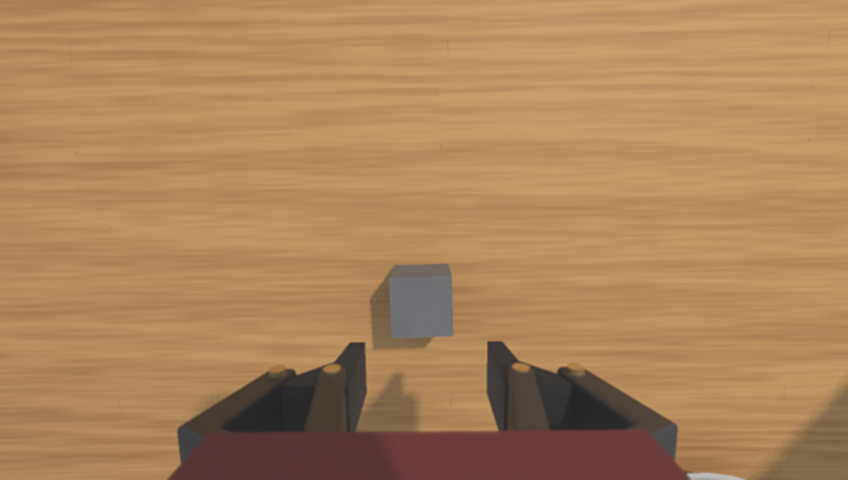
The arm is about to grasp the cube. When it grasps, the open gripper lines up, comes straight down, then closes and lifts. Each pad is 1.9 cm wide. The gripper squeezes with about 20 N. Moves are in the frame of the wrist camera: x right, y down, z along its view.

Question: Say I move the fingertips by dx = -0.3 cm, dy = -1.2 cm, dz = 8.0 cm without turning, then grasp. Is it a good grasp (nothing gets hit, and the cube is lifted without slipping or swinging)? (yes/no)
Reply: yes

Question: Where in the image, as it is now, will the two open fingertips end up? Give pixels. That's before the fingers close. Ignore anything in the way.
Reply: [383, 297] and [457, 297]

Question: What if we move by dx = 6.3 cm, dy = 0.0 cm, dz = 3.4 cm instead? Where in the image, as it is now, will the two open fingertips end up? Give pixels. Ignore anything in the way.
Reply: [520, 341] and [615, 340]

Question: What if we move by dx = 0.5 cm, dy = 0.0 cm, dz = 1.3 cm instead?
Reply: [383, 356] and [493, 355]
